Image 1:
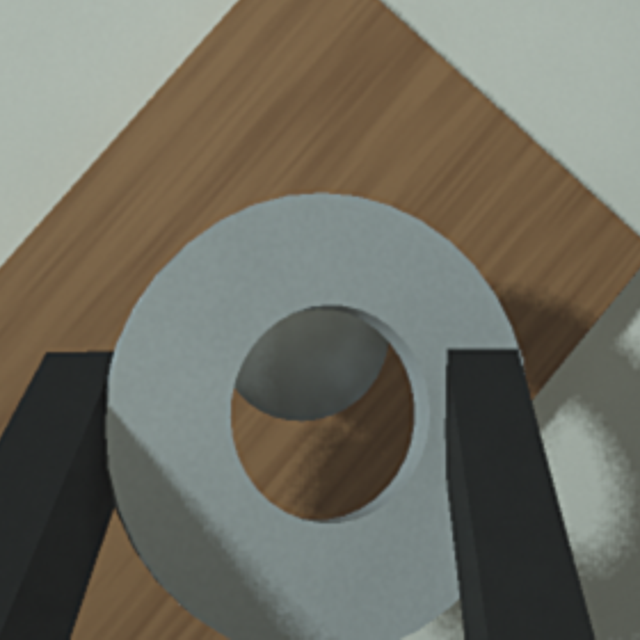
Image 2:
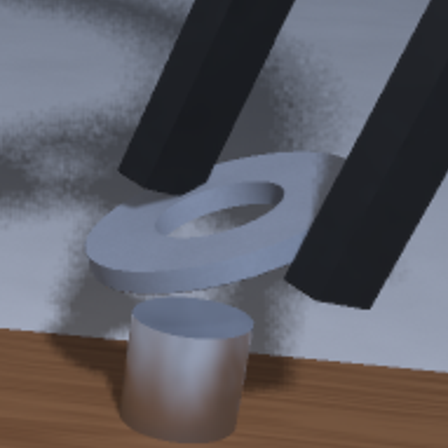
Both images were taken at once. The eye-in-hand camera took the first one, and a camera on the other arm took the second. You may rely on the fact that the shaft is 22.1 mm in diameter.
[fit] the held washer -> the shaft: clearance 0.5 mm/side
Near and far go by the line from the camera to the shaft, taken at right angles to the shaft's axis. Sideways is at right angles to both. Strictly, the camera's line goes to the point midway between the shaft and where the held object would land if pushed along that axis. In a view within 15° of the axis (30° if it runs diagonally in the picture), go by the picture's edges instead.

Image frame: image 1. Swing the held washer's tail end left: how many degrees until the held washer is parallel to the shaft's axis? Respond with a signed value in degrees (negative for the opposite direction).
16.4

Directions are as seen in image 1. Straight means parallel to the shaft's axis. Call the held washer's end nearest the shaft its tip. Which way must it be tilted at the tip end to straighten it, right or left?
right

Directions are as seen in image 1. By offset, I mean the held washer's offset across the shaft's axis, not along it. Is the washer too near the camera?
No

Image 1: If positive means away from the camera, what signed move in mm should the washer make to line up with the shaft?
-4.4 mm

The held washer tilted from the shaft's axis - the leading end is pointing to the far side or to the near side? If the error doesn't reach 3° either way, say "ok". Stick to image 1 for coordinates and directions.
Far side

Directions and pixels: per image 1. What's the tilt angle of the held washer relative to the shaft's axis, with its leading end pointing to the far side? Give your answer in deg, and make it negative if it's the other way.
13.9

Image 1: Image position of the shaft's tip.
[305, 336]

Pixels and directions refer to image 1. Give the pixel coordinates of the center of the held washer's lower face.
[321, 411]

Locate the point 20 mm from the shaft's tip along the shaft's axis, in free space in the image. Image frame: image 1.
[324, 383]

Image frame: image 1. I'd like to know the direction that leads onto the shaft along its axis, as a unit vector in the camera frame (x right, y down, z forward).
[-0.17, -0.03, 0.98]

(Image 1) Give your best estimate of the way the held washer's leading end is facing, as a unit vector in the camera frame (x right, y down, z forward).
[-0.34, 0.29, 0.89]

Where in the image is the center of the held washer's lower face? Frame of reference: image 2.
[223, 231]

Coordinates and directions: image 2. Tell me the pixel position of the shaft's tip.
[192, 317]

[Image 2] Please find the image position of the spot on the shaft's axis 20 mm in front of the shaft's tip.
[209, 210]

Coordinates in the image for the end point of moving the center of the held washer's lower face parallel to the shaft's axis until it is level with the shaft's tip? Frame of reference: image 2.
[210, 313]

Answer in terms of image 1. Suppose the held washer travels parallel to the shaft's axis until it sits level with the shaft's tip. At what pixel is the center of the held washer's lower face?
[306, 372]

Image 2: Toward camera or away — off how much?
3.5 mm away from the camera.

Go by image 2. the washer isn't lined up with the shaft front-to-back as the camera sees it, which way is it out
back, away from the camera
